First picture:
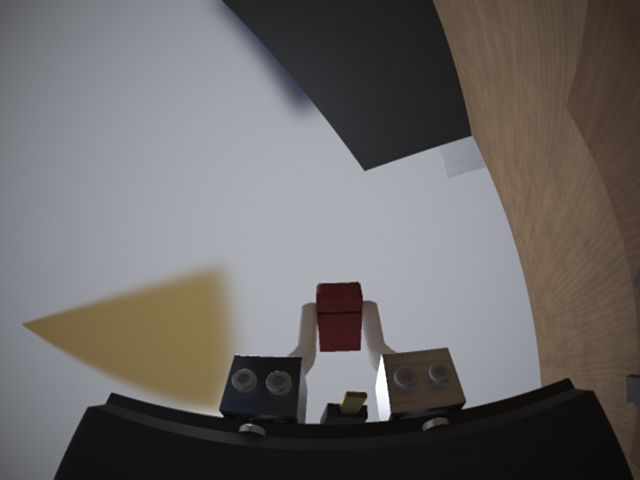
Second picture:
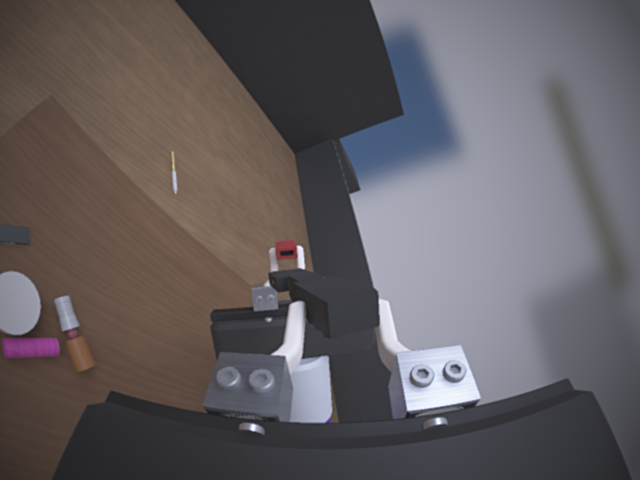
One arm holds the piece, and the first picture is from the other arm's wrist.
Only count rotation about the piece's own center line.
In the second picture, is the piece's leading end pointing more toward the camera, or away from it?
Away
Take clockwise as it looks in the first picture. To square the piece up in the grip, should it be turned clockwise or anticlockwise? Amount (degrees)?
3.6 degrees anticlockwise
